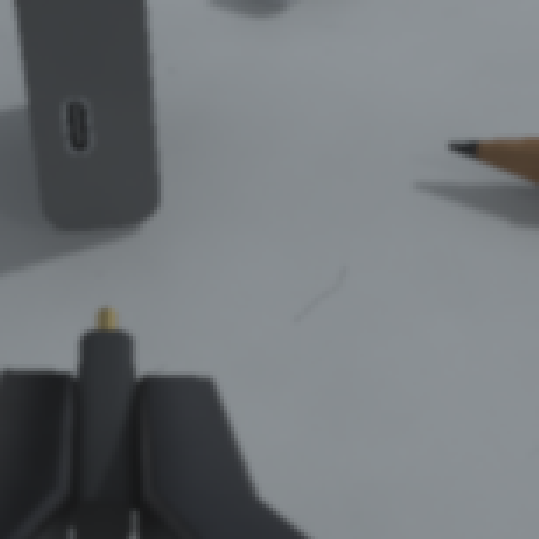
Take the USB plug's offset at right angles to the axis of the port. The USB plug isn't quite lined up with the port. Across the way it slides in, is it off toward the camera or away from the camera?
away
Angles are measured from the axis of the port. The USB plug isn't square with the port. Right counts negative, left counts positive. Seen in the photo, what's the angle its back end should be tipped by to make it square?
-4.6°
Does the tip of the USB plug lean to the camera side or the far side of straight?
It leans to the far side, by 4.7°.
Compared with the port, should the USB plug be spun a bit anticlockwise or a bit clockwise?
anticlockwise
